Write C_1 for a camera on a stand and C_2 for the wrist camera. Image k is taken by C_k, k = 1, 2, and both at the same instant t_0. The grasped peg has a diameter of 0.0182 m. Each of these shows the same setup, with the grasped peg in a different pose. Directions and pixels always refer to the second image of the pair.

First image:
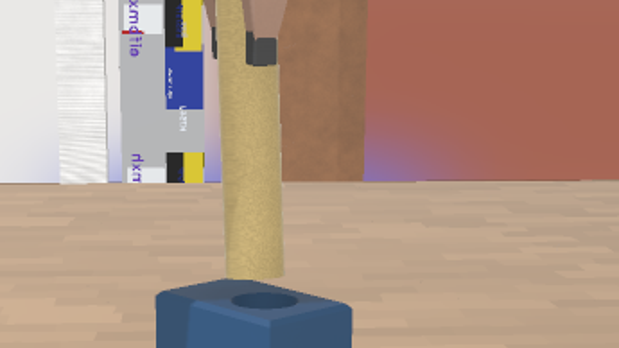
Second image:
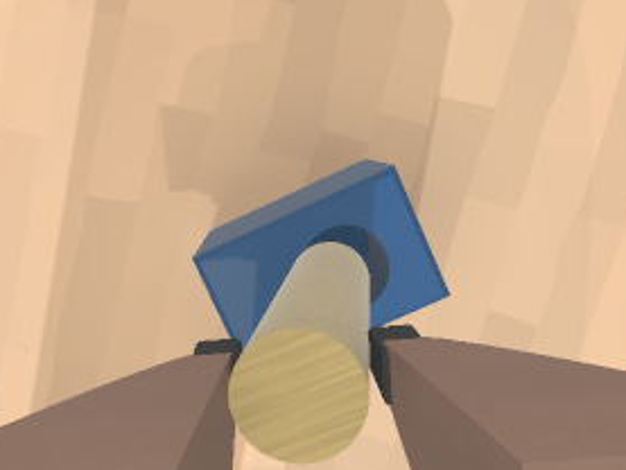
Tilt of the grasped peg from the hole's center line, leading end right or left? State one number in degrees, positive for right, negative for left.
+6.4
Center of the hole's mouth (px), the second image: [345, 269]

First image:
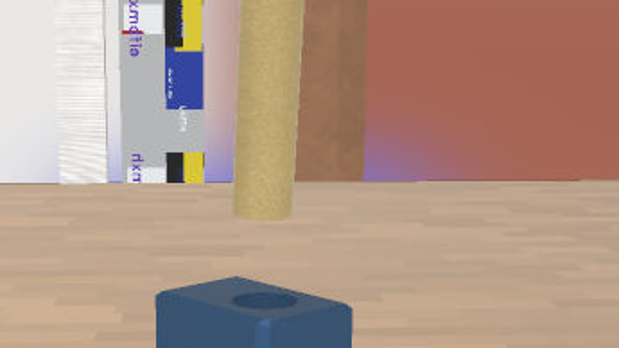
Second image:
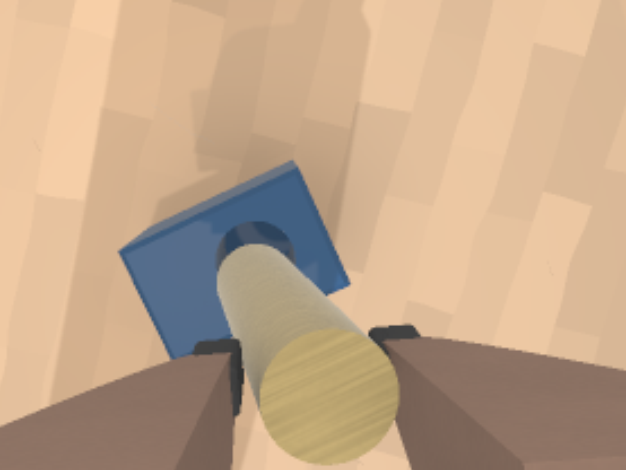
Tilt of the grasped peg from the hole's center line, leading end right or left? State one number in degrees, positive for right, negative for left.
-7.0
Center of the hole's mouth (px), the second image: [255, 260]
